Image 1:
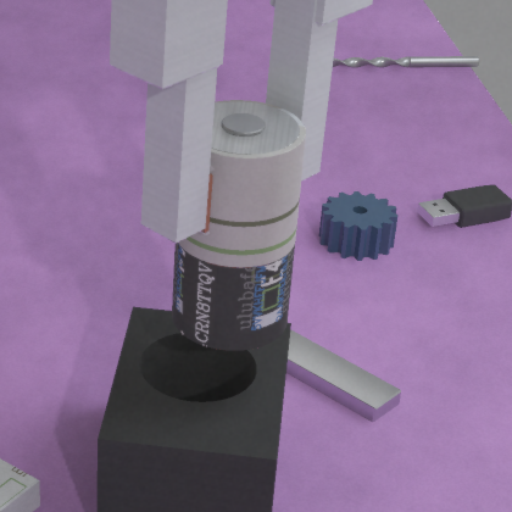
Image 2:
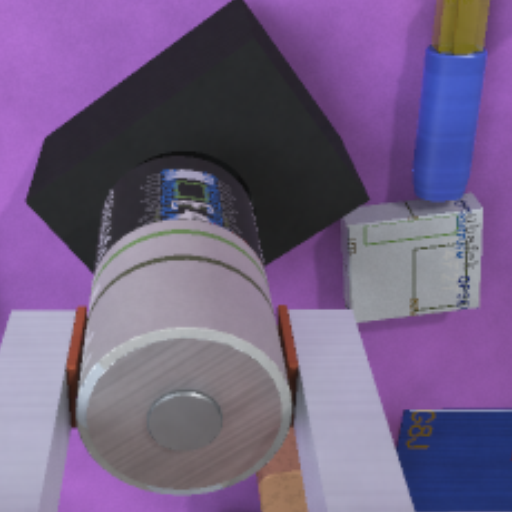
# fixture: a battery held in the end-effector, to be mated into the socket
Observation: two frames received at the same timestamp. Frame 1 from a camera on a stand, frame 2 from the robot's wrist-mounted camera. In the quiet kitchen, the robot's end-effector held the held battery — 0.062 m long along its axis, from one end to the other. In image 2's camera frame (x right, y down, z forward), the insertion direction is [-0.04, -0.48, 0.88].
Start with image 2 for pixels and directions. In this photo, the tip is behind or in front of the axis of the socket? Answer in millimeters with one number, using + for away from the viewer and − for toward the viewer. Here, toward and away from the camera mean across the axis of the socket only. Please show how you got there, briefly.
Image 2: tip at (177, 225), socket at (182, 217)
Image 1: tip at (229, 317), socket at (198, 365)
Let g be the gap along the axis, d the offset away from image 2's camera, and s the offset to the right in image 2
s ≈ -1.3 mm
In image 2 it looks 1.8 mm out along the axis: 0.47 g + 0.88 d + 0.01 s = 1.8
In image 1 it looks 14.3 mm out along the axis: 0.8 g + 0.37 d - 0.46 s = 14.3
Solving: g = 21.5 mm, d = -9.4 mm
Answer: -9.4
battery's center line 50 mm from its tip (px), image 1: (240, 163)
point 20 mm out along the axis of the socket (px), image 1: (201, 310)
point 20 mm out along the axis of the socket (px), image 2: (185, 259)
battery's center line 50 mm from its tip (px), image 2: (183, 372)
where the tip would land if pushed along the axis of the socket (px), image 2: (176, 182)
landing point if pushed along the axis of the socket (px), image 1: (225, 377)
